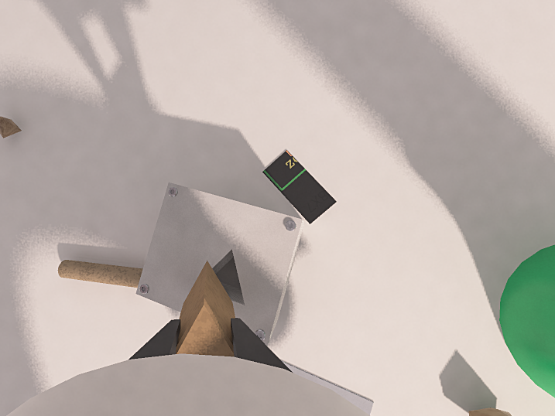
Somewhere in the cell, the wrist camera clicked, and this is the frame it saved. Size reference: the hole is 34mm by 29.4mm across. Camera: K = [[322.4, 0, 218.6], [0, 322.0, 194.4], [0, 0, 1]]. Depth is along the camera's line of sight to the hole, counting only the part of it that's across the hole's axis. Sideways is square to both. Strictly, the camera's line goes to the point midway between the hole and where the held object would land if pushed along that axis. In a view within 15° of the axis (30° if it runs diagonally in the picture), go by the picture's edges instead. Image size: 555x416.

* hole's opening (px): [223, 280]
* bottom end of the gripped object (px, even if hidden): [207, 288]
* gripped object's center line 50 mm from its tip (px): [205, 320]
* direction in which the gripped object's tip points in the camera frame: [-0.02, 0.00, 1.00]
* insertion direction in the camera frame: [0.28, 0.12, 0.95]
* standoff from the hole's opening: 5.9 mm
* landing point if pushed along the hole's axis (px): [210, 286]
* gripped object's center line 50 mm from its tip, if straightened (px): [173, 305]
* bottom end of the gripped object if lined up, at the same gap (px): [220, 281]
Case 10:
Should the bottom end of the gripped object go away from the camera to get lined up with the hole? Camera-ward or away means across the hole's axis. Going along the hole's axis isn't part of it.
no
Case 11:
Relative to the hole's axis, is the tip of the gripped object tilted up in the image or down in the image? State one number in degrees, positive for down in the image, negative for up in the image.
-14
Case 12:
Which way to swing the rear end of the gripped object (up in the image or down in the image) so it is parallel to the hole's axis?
up
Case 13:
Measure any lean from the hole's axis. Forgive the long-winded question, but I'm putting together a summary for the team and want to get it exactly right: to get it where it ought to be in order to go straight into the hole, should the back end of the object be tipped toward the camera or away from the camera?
Away
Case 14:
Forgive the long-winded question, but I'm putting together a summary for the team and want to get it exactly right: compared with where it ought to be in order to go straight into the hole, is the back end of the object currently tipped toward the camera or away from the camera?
Toward
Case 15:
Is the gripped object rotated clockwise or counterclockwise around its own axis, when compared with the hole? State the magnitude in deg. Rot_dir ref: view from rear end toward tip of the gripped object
counterclockwise, 17 degrees
